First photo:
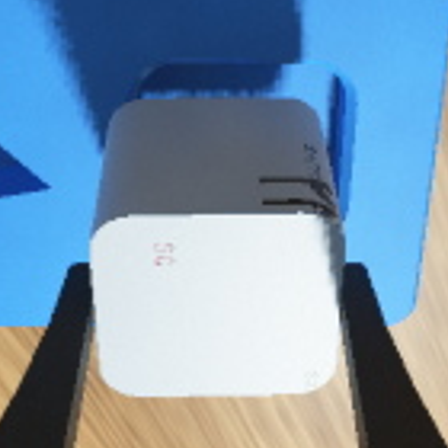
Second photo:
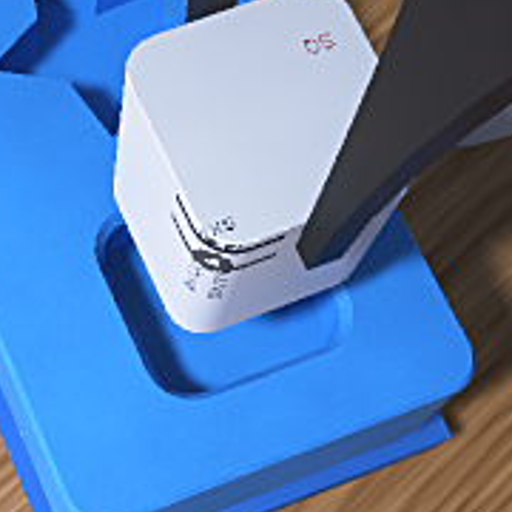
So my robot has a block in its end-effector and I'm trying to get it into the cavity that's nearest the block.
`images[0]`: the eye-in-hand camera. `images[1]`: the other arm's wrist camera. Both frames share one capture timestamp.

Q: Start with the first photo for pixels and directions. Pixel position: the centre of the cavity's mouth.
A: [241, 156]

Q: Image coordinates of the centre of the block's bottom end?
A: [215, 184]

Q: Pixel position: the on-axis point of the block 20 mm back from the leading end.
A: [217, 260]

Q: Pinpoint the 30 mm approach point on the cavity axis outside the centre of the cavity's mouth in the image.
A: [244, 262]

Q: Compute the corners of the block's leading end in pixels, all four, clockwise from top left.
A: [105, 98], [323, 95], [313, 260], [117, 264]

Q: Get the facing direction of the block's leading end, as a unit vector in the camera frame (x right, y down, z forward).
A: [-0.02, -0.45, 0.89]

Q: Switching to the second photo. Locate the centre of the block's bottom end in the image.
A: [233, 221]

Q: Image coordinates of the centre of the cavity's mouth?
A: [223, 279]

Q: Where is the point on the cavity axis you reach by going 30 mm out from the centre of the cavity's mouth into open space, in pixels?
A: [257, 186]

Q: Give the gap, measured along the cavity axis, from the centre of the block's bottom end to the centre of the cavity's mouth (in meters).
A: 0.0115

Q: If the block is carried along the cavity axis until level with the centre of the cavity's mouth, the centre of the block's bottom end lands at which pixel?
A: [222, 254]

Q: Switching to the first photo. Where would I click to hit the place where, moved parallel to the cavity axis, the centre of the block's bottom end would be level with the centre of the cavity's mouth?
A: [215, 147]

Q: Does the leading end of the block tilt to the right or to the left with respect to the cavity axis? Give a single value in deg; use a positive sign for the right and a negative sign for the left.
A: -1

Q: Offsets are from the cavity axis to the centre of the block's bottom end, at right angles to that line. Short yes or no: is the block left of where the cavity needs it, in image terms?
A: Yes

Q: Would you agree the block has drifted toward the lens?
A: Yes

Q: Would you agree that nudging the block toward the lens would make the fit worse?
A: Yes
